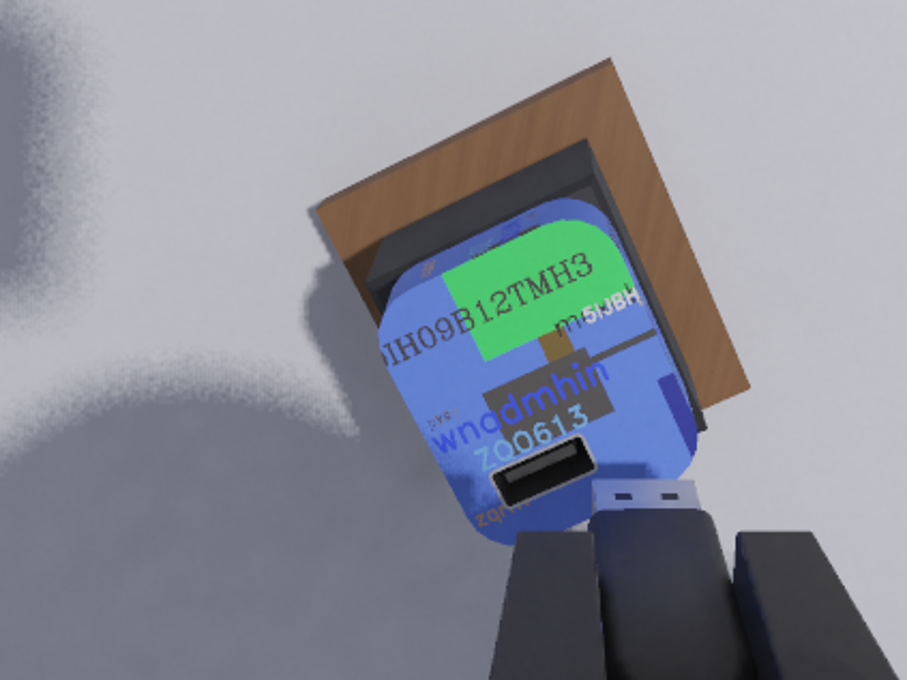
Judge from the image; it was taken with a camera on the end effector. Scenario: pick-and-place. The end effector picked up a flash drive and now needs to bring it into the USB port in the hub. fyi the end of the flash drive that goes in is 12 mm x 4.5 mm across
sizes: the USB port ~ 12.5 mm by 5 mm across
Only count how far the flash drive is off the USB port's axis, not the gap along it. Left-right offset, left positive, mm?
-11.8 mm
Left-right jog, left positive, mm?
11.8 mm
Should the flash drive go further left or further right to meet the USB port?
left
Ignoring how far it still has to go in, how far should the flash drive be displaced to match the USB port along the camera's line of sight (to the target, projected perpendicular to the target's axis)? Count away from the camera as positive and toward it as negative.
+1.3 mm
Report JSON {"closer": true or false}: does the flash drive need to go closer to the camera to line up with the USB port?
{"closer": false}
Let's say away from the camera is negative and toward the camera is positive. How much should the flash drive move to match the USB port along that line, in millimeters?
-1.3 mm
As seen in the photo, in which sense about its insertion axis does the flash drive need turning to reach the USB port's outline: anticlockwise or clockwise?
anticlockwise
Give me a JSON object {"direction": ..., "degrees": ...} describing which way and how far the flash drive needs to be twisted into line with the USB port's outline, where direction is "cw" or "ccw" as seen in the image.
{"direction": "ccw", "degrees": 25}
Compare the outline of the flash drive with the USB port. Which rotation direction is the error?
Clockwise
